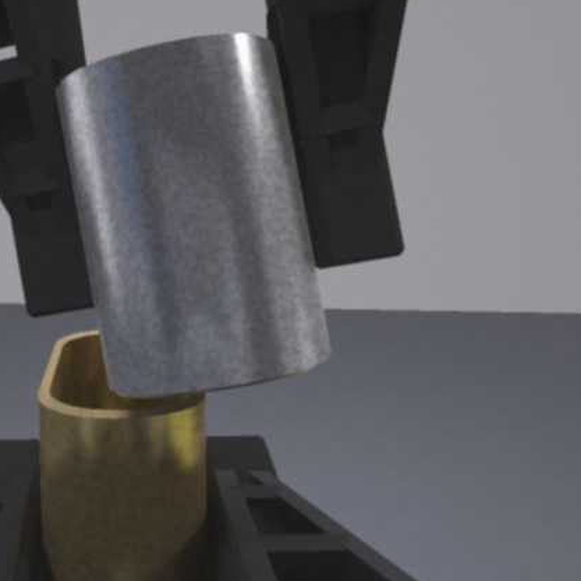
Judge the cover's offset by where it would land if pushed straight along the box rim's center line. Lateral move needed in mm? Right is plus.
-11.2 mm

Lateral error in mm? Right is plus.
11.2 mm

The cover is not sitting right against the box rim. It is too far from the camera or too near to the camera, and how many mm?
Too near to the camera, by 7.6 mm.

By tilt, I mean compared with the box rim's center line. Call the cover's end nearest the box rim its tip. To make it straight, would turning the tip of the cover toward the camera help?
No

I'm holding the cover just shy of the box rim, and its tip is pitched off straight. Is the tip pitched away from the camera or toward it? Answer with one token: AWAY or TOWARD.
TOWARD

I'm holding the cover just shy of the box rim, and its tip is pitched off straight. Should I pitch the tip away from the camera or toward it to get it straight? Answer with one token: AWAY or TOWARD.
AWAY

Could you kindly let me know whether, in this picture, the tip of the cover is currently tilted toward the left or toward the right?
The tip is tilted toward the right.
